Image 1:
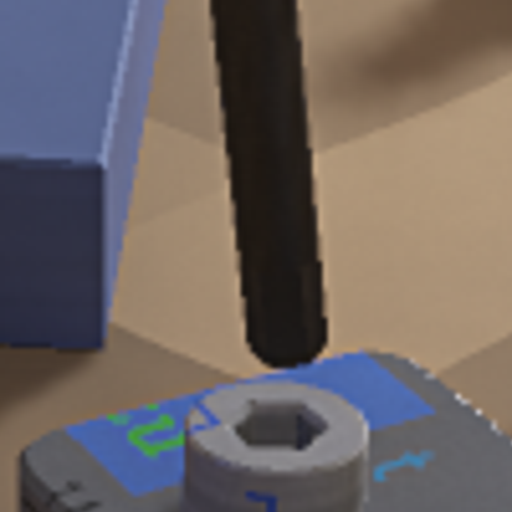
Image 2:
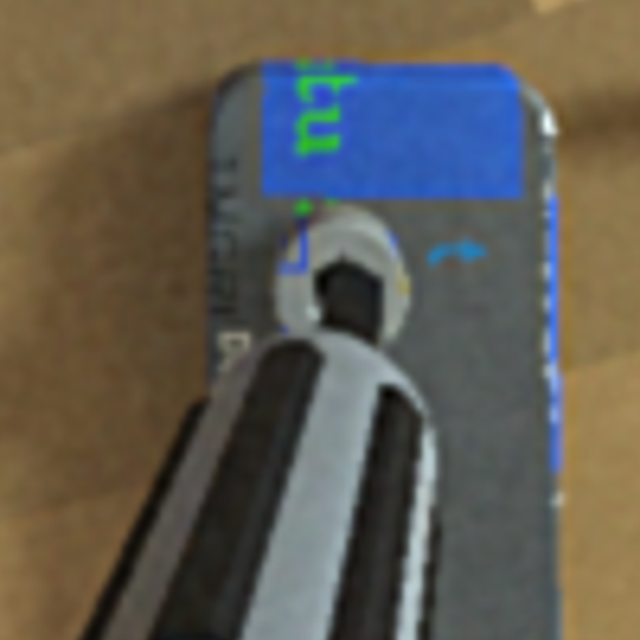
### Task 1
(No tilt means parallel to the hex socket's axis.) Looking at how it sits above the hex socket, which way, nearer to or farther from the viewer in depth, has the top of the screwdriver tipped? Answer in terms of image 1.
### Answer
Toward the viewer
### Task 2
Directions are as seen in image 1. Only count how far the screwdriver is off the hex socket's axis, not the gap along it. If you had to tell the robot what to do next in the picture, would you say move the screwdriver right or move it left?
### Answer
I'd say move it left.
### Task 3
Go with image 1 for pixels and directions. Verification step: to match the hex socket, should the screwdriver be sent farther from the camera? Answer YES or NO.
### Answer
NO
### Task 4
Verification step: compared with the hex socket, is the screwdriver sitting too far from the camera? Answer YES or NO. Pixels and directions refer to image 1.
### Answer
YES
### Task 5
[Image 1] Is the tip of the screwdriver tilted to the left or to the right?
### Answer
The tip is tilted to the right.
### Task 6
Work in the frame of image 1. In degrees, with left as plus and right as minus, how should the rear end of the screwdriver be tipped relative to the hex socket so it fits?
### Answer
-7°
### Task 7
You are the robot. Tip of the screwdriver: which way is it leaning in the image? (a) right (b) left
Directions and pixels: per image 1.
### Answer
a
